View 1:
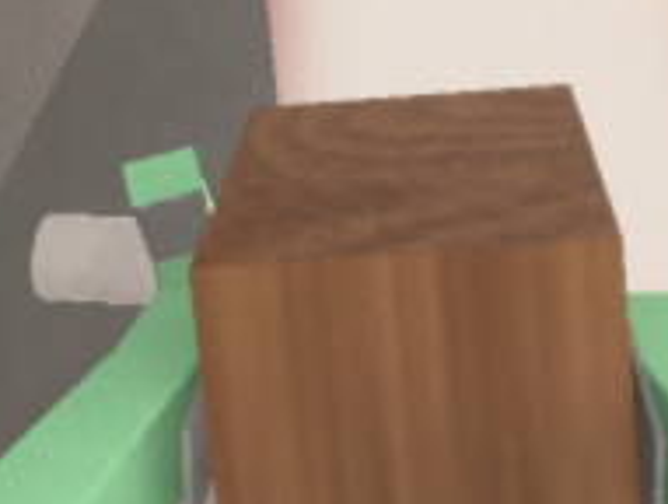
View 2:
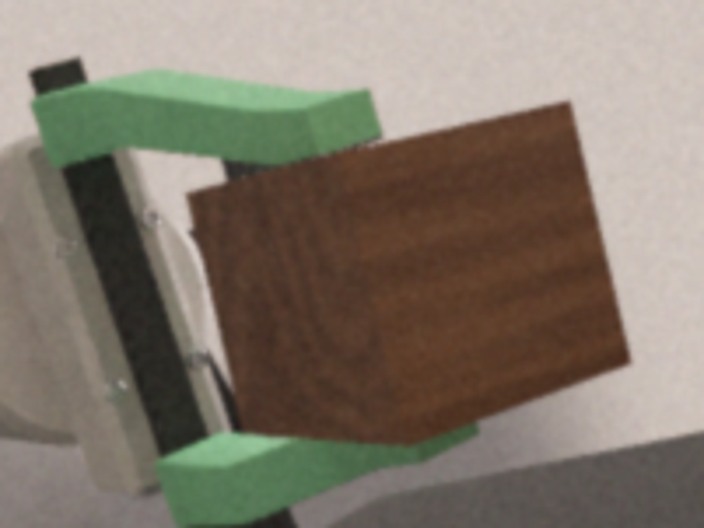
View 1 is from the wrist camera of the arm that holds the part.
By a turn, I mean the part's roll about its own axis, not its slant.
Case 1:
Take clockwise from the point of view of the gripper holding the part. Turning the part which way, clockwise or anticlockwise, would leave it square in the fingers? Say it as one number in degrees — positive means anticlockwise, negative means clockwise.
-5.1

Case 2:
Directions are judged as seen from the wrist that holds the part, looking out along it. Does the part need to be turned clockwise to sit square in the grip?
Yes
